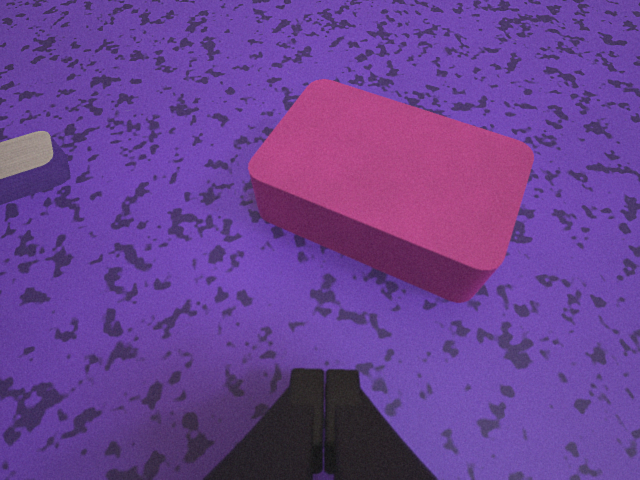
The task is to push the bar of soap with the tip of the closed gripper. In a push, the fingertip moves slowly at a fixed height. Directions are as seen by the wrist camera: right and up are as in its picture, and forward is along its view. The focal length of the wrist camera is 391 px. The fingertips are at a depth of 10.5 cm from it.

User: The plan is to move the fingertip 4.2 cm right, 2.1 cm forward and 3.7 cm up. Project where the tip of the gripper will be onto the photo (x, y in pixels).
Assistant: (454, 244)

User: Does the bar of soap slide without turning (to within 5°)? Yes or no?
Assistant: No

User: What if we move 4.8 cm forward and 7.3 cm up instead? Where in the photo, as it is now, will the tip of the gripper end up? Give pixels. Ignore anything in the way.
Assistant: (323, 150)

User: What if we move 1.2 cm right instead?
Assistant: (370, 382)

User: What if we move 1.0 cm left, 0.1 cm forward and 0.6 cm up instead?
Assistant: (288, 358)

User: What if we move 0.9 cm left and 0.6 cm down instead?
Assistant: (291, 402)
